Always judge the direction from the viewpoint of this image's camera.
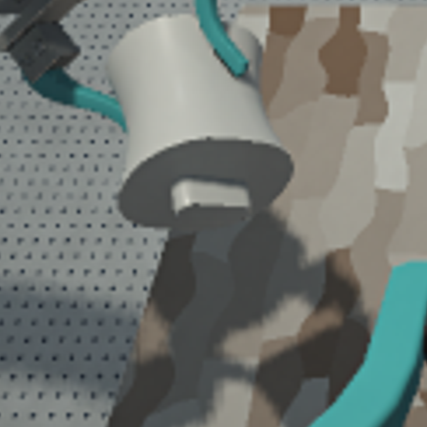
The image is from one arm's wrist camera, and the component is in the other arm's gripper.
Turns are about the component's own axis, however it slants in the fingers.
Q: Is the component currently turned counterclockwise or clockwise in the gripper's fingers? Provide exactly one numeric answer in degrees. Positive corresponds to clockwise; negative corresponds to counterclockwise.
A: -10.9
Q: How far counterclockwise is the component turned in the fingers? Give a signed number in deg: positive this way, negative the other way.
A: +10.9
